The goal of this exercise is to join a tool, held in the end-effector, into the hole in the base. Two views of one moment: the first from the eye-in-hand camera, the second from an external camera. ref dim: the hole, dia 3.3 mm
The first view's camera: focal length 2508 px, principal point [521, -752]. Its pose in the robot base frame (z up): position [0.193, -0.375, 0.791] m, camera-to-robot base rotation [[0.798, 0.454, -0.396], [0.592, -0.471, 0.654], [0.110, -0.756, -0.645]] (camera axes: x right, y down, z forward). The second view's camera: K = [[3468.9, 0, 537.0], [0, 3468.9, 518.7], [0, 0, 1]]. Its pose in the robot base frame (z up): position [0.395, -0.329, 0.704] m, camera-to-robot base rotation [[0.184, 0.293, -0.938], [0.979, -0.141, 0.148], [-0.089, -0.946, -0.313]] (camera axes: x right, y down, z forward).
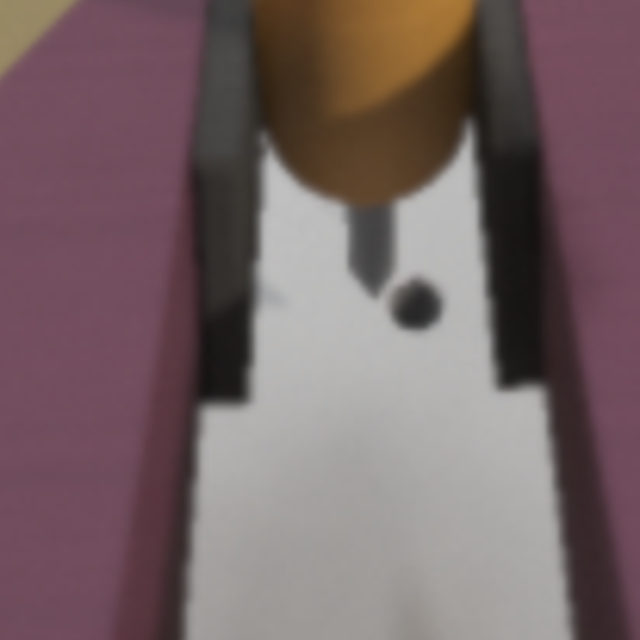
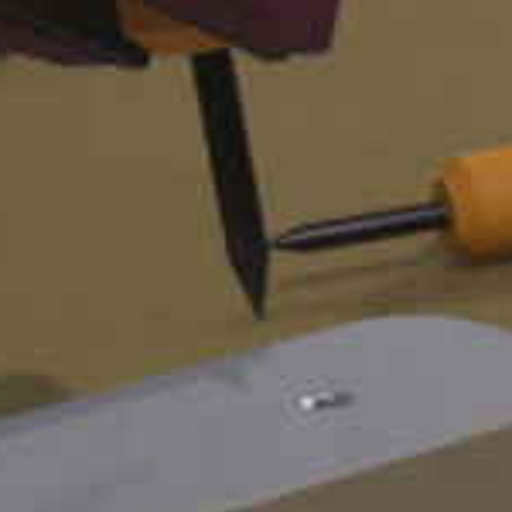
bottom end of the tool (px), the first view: [374, 296]
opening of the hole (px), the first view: [416, 303]
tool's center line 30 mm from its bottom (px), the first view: [364, 28]
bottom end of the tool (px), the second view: [260, 318]
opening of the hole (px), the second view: [330, 400]
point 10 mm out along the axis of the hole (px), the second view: [315, 267]
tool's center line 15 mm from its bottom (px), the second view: [221, 113]
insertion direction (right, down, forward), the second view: [0.09, 0.95, 0.31]
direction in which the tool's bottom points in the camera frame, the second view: [0.16, 0.95, 0.26]
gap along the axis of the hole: 6.6 mm
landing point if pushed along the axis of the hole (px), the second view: [271, 406]
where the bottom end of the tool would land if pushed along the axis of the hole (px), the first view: [366, 348]
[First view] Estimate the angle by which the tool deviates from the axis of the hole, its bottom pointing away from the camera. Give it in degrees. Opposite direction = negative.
1
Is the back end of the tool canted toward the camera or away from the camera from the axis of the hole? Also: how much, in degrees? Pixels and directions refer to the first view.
toward, 1 deg
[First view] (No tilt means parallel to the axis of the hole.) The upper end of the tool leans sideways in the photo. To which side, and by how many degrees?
Left, 5°
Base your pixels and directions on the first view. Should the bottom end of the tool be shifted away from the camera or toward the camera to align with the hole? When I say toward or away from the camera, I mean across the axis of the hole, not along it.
away
